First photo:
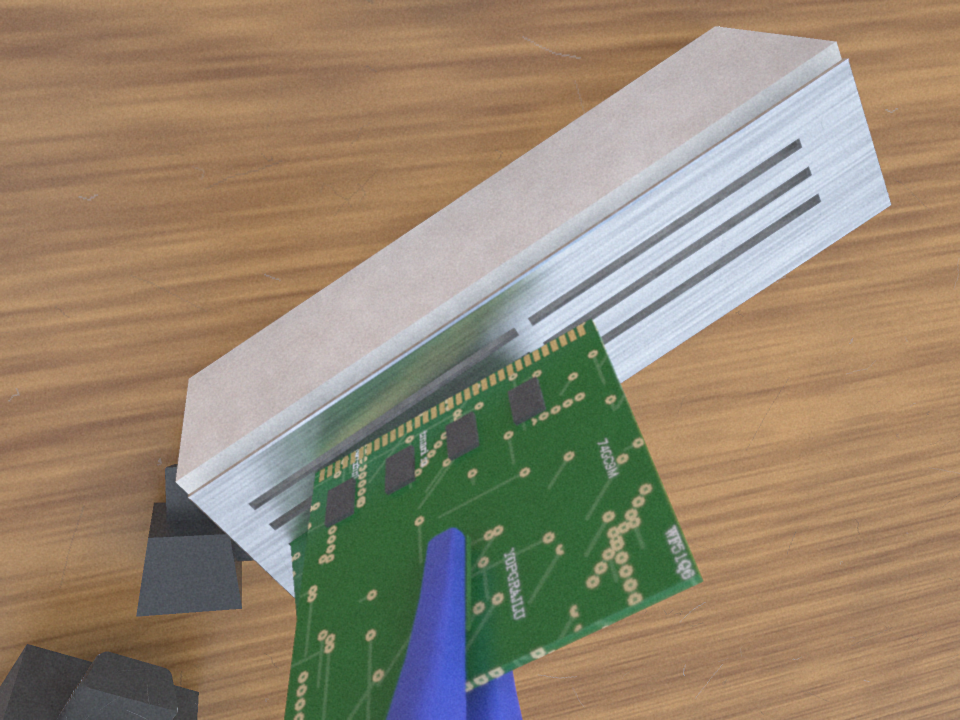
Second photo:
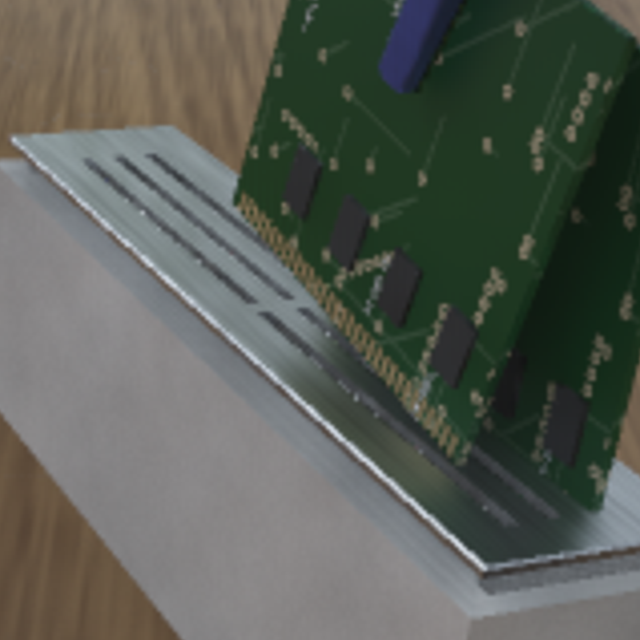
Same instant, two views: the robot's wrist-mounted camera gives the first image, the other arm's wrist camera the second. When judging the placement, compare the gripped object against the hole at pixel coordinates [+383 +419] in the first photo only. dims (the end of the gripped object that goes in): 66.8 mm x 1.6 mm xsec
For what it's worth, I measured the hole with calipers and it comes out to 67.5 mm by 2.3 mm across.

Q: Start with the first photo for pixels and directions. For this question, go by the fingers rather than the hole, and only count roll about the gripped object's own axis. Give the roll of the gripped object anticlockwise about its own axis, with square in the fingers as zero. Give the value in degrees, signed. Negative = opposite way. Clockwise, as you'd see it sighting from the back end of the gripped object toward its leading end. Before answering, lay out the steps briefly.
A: Across its leading end, its midline runs from (322, 472) to (587, 323)
Square in the fingers, that would run from (337, 485) to (575, 307)
So it's rolled about 8° clockwise
So: -8
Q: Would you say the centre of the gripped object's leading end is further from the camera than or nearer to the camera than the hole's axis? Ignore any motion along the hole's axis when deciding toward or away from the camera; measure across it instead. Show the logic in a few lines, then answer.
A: The first photo: leading end at (449, 401), hole at (383, 419)
The second photo: leading end at (338, 323), hole at (374, 407)
Let g be the gap along the axis, d the offset away from the first photo's camera, and s the offset to the right in the first photo
s ≈ 14.1 mm
In the first photo it looks 0.5 mm out along the axis: 0.51 g + 0.86 d - 0.07 s = 0.5
In the second photo it looks 11.5 mm out along the axis: 0.9 g + 0.17 d + 0.4 s = 11.5
Solving: g = 7.0 mm, d = -2.4 mm
So: Nearer
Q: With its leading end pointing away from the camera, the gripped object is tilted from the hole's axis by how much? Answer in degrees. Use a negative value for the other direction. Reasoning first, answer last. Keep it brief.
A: If it were straight, the gripped object would be seen about 31° from end-on
It's seen about 35° from end-on
Its back end leans 35 - 31 = 4° further from the camera, so its leading end points nearer to the camera
So: -4
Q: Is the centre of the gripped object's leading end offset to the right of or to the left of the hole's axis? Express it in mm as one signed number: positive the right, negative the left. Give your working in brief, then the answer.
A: Leading end at (449, 401), hole at (383, 419)
Gap along the axis ≈ 6.8 mm
Pushed straight in, it lands at (442, 386)
Its miss has a component of 67.2 px to the right
Scale that way ≈ 4.75 px/mm
Offset = 67.2 / 4.75 = 14.1 mm
So: 14.1
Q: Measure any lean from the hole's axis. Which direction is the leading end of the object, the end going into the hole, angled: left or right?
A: right
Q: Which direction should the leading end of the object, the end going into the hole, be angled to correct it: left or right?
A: left
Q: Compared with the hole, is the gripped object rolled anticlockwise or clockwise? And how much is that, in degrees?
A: Anticlockwise, 2°
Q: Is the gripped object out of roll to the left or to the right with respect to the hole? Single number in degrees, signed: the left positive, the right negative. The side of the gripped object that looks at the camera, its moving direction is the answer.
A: 2
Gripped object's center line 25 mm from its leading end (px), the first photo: (457, 481)
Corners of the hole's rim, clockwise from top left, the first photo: (250, 502), (511, 328), (516, 336), (257, 509)
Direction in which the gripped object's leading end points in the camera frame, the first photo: [-0.09, -0.53, 0.84]
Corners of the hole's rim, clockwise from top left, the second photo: (259, 314), (271, 312), (515, 521), (501, 523)
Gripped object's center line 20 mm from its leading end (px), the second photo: (375, 212)
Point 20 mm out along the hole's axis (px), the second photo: (398, 282)
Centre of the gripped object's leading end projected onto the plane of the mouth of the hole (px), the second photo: (331, 364)
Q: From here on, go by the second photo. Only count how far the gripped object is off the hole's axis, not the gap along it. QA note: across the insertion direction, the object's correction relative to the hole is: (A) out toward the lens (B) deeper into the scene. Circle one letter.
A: A
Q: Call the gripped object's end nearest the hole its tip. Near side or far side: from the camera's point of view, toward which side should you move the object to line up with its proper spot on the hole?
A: Near side
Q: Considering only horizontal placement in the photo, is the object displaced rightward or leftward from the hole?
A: It's displaced leftward.
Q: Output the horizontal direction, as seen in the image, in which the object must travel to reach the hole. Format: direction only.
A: right
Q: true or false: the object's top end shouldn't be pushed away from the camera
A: false
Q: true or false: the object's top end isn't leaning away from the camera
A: true
